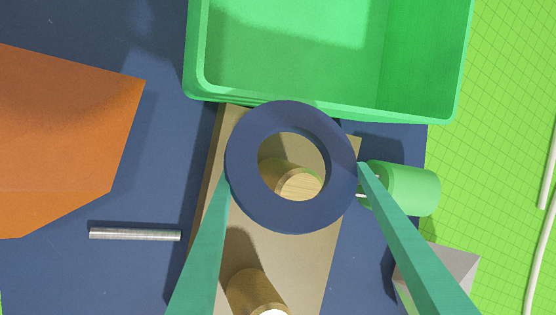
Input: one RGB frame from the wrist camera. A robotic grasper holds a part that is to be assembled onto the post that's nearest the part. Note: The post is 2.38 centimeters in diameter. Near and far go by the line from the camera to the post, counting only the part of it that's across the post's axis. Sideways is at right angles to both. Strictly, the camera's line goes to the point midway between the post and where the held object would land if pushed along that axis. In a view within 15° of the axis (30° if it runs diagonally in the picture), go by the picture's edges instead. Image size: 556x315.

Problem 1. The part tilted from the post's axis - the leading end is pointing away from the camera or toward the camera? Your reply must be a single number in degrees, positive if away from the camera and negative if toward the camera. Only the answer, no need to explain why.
+15

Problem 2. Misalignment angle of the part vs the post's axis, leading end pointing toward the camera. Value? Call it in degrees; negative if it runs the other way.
-15

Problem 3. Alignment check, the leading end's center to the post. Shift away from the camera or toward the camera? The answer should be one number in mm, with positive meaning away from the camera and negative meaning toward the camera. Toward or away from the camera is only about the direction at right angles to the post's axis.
+19.3

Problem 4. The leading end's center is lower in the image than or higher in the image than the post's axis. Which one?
higher

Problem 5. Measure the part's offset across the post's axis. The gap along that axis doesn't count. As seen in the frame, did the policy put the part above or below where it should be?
Above

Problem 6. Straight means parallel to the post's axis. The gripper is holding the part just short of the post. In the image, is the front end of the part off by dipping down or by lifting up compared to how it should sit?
down

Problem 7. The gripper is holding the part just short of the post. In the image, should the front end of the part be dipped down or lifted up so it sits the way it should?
up

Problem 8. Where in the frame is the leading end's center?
(290, 166)

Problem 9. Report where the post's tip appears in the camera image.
(301, 196)

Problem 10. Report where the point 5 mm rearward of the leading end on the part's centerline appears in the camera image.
(295, 162)

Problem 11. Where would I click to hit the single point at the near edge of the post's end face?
(282, 187)

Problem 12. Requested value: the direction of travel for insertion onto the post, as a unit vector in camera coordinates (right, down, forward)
[-0.35, -0.13, 0.93]

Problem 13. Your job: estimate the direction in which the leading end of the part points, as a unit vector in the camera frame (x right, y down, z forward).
[-0.28, 0.33, 0.90]

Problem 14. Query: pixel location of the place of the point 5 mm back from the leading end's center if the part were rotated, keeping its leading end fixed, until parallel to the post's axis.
(296, 169)

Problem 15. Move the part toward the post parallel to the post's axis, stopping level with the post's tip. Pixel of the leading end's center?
(272, 159)
